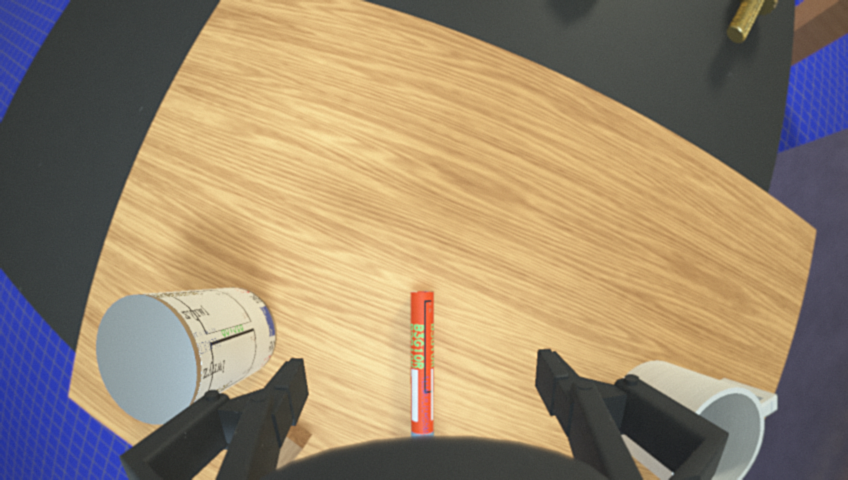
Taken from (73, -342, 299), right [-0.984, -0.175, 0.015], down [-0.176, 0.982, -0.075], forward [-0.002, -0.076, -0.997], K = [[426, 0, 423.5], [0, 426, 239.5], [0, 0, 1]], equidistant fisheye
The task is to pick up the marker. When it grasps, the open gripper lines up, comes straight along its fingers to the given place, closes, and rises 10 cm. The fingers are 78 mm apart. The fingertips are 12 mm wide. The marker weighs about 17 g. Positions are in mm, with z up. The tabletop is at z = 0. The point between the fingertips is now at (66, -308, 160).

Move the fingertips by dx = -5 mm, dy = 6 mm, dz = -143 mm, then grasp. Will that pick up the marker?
No.
